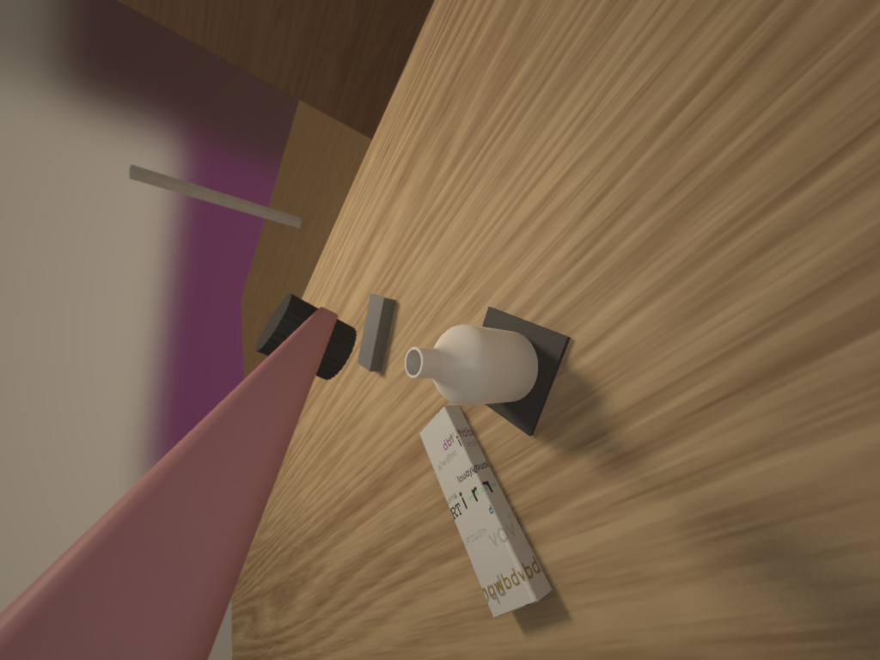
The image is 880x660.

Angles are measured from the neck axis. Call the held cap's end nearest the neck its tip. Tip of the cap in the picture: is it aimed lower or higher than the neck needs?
lower
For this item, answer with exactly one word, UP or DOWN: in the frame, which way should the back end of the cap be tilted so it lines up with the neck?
DOWN
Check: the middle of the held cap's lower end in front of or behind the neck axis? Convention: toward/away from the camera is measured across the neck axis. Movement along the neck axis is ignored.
in front
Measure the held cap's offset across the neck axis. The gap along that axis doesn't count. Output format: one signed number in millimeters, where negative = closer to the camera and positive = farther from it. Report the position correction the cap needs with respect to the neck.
3.7
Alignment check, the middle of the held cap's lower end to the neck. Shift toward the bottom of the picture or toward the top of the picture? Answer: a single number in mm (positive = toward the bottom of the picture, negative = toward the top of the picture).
2.6
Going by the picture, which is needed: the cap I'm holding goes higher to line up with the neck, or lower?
lower
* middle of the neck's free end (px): (413, 362)
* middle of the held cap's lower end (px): (339, 353)
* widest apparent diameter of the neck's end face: 32 px
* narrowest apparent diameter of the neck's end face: 18 px
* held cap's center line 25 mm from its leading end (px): (274, 321)
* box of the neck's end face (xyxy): [404, 346, 422, 378]
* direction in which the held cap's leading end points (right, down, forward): [0.69, 0.45, 0.56]
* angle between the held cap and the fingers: 77°
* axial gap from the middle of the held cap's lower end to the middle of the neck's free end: 37.2 mm
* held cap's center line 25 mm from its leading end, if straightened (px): (265, 349)
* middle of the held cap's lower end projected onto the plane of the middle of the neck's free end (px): (418, 357)
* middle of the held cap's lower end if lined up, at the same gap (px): (335, 359)
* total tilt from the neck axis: 22°
